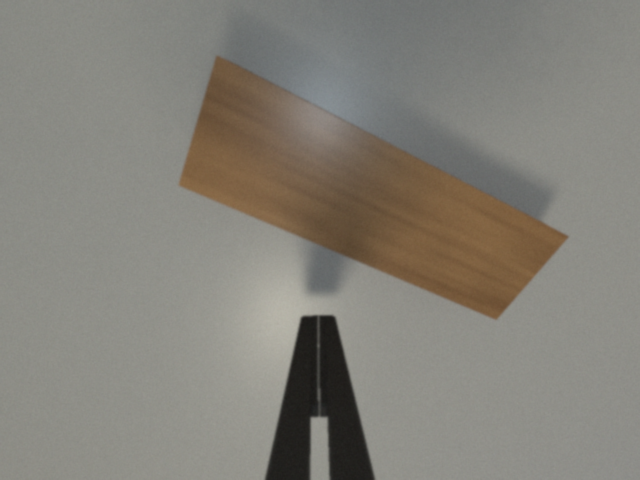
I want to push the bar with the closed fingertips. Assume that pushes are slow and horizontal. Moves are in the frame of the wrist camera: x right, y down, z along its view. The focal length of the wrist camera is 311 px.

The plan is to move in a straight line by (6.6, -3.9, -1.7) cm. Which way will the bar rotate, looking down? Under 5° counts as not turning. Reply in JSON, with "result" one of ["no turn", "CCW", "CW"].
{"result": "CCW"}

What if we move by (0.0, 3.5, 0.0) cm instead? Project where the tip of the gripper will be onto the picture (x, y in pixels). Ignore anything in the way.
(318, 403)

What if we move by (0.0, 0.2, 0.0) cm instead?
(318, 325)

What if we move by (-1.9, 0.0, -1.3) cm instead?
(266, 328)

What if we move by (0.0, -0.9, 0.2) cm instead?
(318, 298)
